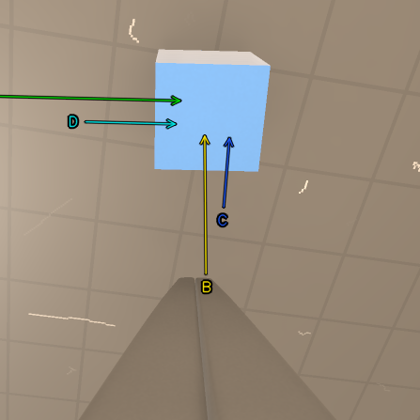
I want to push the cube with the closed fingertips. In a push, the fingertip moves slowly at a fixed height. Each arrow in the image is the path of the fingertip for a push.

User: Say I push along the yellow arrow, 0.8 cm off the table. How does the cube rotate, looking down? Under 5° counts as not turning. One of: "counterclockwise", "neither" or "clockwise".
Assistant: neither
